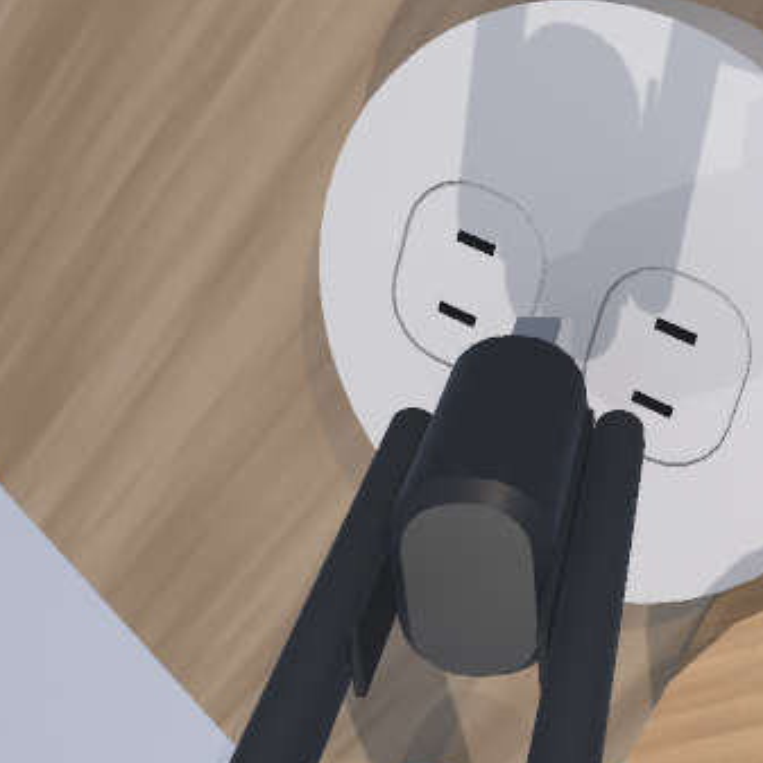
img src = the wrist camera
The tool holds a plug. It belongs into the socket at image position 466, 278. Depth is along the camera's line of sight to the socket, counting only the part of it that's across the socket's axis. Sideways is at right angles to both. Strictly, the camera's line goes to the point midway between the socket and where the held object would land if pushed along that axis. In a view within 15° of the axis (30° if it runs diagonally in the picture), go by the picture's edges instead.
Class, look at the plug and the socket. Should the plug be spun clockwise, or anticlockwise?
clockwise

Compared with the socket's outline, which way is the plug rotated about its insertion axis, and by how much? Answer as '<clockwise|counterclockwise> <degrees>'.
counterclockwise 15.8

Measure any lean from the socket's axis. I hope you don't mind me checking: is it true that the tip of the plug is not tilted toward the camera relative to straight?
Yes

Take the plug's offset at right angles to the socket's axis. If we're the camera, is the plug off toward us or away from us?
toward us

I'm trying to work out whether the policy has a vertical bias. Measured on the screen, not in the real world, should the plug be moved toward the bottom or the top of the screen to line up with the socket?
Top

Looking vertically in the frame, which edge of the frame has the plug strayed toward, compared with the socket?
The bottom edge

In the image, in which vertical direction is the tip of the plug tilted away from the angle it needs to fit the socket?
Up

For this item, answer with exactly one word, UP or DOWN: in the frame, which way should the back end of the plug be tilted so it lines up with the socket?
UP
